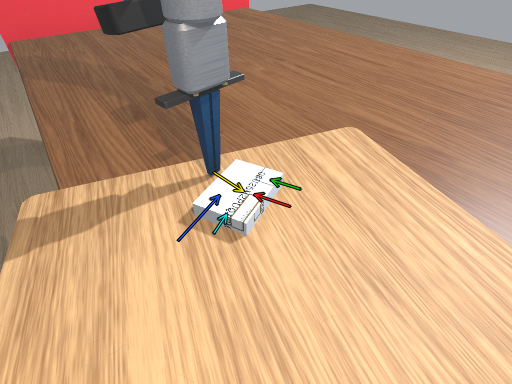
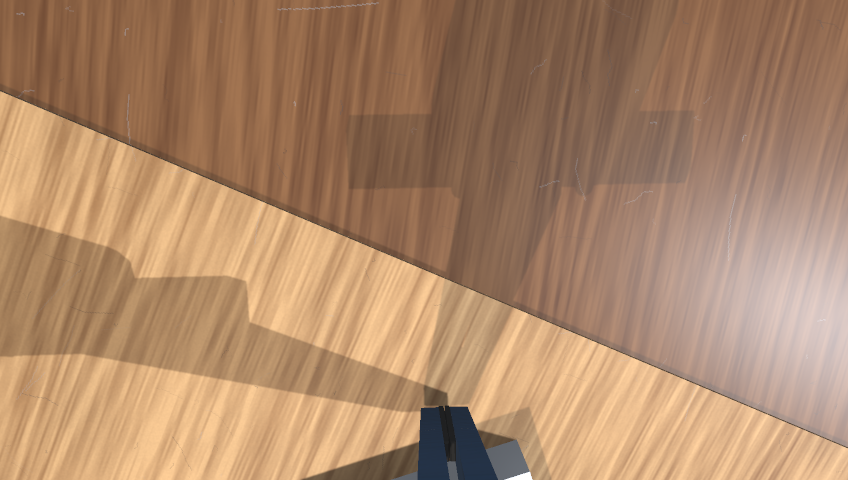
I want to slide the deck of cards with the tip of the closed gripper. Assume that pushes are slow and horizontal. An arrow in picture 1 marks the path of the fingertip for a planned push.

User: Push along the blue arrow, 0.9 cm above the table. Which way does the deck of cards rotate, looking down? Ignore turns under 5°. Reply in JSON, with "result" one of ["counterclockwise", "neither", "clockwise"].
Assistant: {"result": "clockwise"}
